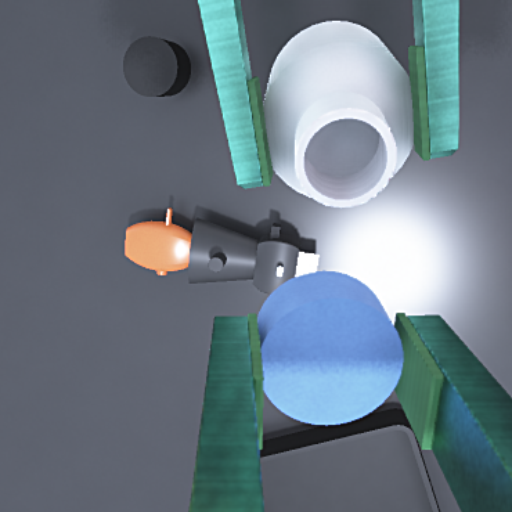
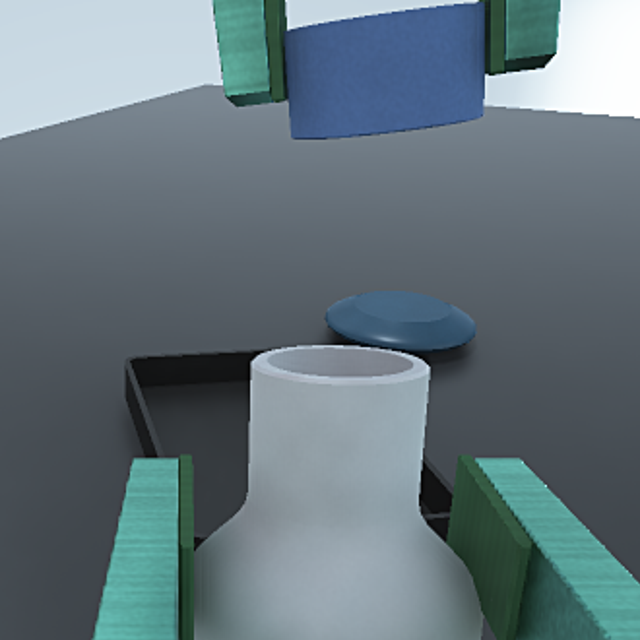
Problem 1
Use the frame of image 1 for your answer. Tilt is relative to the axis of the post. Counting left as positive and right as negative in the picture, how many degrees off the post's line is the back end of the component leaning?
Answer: -7°
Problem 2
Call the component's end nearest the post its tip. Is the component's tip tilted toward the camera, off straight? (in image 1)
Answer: No.
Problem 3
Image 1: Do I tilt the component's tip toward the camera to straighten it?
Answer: Yes.
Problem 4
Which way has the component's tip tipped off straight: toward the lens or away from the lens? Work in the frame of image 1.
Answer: Away from the lens, by 4°.
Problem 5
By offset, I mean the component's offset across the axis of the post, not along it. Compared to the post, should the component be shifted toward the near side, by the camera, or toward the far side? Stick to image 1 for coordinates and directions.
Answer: Toward the near side, 26.6 mm.
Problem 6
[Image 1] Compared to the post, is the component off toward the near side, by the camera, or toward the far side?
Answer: Toward the far side, 26.6 mm.
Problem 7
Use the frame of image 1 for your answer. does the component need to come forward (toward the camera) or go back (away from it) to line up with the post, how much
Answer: forward, 26.6 mm
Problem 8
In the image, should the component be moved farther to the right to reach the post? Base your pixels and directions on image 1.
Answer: Yes
